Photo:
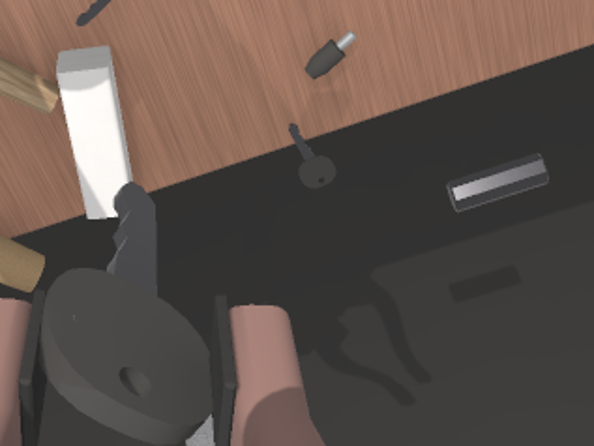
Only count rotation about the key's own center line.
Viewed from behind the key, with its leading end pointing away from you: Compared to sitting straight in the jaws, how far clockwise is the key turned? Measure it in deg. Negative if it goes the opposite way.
31
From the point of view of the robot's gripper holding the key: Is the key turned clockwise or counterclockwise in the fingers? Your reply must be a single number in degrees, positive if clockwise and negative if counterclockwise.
31
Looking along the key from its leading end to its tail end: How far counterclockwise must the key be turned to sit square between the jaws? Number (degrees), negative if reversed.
-31
